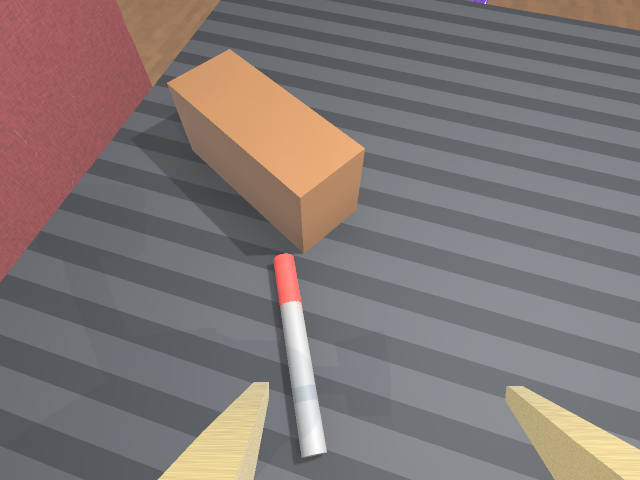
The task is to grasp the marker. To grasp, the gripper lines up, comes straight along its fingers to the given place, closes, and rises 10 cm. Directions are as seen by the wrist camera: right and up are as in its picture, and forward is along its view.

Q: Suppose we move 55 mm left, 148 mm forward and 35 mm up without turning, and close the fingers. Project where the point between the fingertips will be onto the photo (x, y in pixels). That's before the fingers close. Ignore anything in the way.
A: (284, 273)

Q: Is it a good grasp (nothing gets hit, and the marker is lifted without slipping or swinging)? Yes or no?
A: Yes

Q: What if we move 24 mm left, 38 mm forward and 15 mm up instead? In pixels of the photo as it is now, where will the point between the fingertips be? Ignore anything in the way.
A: (327, 331)

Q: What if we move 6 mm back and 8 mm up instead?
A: (389, 376)

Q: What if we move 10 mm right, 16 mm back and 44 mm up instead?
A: (421, 287)

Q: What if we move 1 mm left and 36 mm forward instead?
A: (374, 363)

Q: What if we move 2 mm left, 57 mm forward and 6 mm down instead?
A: (366, 362)

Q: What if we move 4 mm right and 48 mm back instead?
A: (427, 452)
